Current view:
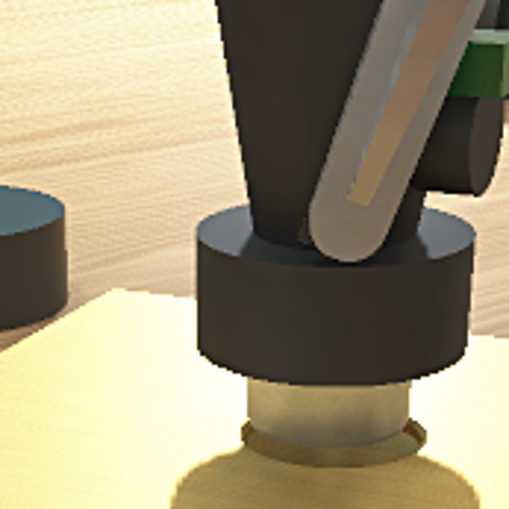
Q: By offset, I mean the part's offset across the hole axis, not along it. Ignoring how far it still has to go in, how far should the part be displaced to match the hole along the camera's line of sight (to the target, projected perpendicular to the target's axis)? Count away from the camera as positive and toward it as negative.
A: -4.4 mm

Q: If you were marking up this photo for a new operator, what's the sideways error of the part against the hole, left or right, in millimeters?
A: Left, 1.0 mm

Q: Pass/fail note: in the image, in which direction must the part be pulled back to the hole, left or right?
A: Right
